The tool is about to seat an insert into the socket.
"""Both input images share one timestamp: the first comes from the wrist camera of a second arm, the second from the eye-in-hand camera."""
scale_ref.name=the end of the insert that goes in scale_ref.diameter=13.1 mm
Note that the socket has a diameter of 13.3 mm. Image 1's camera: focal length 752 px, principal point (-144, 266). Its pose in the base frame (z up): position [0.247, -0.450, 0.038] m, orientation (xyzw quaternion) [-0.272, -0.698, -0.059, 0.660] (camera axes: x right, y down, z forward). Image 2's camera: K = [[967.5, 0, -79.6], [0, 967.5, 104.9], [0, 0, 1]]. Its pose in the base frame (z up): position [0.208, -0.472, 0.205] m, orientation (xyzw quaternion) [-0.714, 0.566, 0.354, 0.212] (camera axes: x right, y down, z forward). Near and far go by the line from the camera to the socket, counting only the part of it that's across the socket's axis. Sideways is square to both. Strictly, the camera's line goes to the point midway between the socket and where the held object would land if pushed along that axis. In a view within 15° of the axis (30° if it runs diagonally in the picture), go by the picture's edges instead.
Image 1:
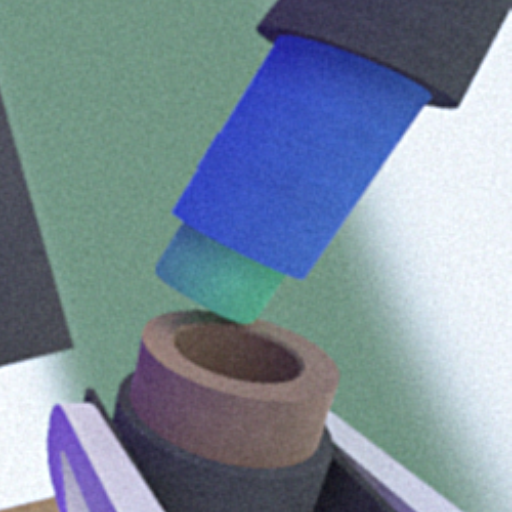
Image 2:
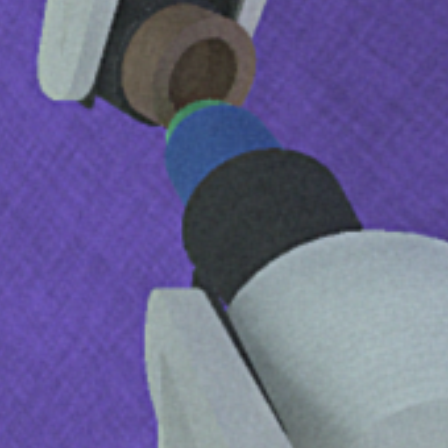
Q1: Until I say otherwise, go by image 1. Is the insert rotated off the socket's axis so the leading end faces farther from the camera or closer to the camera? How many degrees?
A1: 14° closer
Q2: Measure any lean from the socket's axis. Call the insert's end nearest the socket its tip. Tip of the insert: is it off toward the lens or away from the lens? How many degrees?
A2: Toward the lens, 14°
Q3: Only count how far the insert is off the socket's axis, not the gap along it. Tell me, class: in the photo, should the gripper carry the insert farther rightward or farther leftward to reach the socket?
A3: It should carry it farther rightward.
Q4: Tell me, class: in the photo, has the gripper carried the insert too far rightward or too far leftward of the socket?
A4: It has carried it too far leftward.
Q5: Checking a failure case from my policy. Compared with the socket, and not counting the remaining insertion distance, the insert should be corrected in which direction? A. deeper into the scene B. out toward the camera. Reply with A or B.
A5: B
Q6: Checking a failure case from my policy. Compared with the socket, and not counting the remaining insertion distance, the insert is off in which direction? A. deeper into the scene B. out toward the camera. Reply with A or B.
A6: A
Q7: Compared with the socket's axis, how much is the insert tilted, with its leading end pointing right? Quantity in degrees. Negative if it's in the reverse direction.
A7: -18
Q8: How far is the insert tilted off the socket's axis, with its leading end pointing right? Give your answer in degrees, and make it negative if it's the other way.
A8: -18
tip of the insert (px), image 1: (201, 296)
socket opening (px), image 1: (236, 350)
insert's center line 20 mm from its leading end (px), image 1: (296, 150)
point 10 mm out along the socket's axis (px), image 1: (257, 271)
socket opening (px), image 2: (204, 78)
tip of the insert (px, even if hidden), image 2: (205, 135)
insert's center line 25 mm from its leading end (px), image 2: (251, 204)
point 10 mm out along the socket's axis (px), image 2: (245, 99)
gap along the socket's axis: 2.6 mm
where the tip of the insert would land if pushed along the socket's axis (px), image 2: (195, 129)
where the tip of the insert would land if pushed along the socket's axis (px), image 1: (197, 314)
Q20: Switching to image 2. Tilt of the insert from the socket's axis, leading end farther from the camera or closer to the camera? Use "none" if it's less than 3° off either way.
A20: farther
